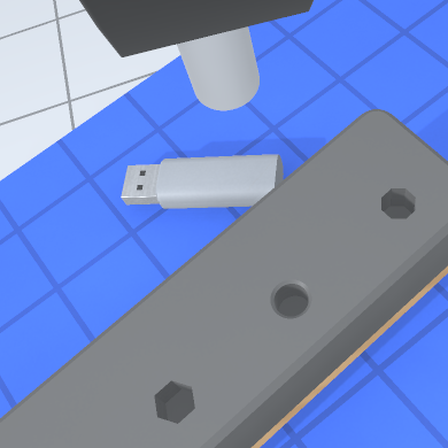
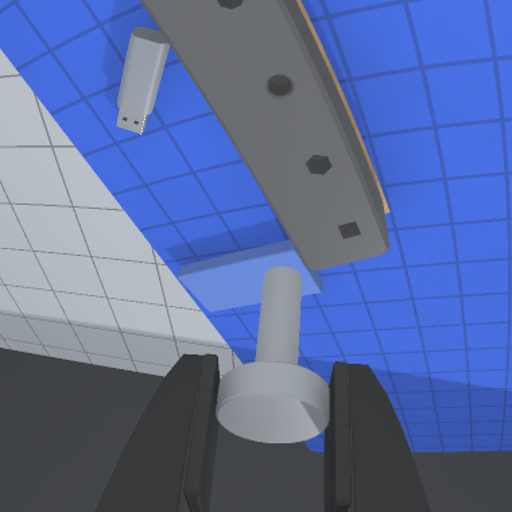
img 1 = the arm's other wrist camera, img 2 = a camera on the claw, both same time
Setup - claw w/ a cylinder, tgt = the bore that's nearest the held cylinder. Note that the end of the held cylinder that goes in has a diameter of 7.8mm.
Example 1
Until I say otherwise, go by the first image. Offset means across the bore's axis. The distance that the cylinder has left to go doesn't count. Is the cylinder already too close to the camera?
Yes
